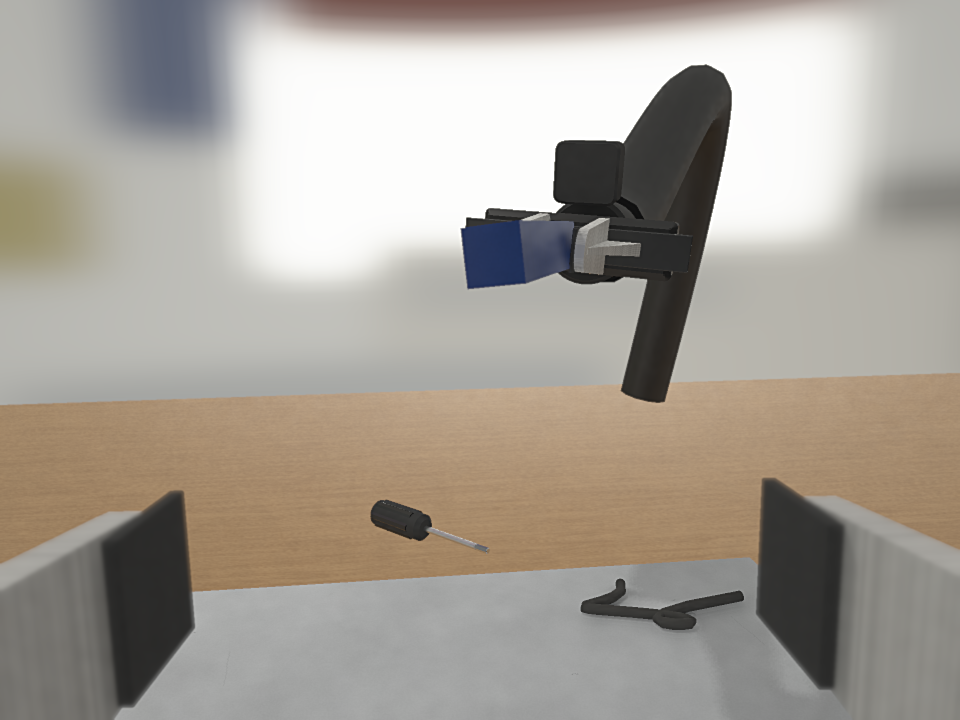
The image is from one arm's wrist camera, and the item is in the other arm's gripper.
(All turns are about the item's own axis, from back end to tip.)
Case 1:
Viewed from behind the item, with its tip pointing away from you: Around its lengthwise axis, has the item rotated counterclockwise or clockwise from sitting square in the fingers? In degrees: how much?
Clockwise, 12°

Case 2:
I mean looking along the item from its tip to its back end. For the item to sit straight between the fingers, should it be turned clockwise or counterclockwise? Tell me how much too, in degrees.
Clockwise, 12°

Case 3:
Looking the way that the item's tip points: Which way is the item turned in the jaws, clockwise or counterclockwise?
Clockwise
